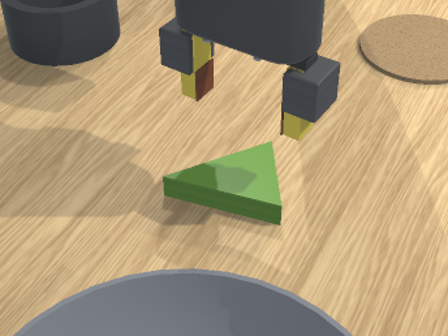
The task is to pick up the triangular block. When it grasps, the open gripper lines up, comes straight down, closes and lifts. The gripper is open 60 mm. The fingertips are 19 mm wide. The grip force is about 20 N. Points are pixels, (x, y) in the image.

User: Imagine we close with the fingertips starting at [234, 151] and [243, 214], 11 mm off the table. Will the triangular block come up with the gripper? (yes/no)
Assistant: yes
